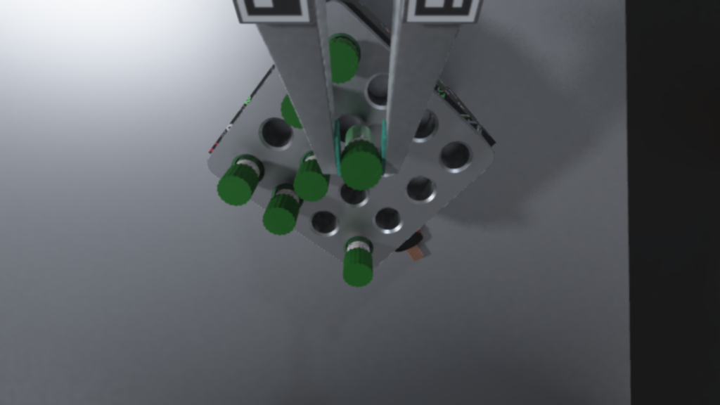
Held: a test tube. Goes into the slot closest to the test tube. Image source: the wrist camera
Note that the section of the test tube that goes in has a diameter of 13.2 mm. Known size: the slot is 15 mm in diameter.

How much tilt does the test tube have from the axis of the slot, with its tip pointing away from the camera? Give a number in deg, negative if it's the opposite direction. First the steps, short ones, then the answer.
If it were straight, the test tube would be seen about 20° from end-on
It's seen about 17° from end-on
Its back end leans 20 - 17 = 3° toward the camera, so its tip points away from the camera
=> 3

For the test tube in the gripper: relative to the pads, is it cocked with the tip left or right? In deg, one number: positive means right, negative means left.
-2

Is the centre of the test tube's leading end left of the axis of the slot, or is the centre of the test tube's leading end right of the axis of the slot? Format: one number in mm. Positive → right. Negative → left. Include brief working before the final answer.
Tip at (359, 137), slot at (348, 130)
Gap along the axis ≈ 8.3 mm
Pushed straight in, it lands at (359, 131)
Its miss has a component of 11.4 px right
Scale that way ≈ 1.98 px/mm
Offset = 11.4 / 1.98 = 5.8 mm
=> 5.8

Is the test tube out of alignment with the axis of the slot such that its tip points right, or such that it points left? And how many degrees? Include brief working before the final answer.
Tip at (359, 137)
30 mm back along its center line: (360, 158)
If it were straight, that would be at (358, 161)
The difference has a component of 1.9 px right
At about 2.4 px/mm, that's 1.9 / 2.4 = 0.8 mm
Its back end leans asin(0.8 / 30) = 2° that way, so its tip points left
=> Left, 2 degrees

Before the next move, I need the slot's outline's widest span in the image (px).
30 px

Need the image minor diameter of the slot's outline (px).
28 px

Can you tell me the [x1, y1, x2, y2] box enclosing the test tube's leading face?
[347, 125, 371, 148]

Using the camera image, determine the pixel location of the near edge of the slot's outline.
(349, 115)

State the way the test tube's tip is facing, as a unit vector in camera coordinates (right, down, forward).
[-0.03, -0.43, 0.90]
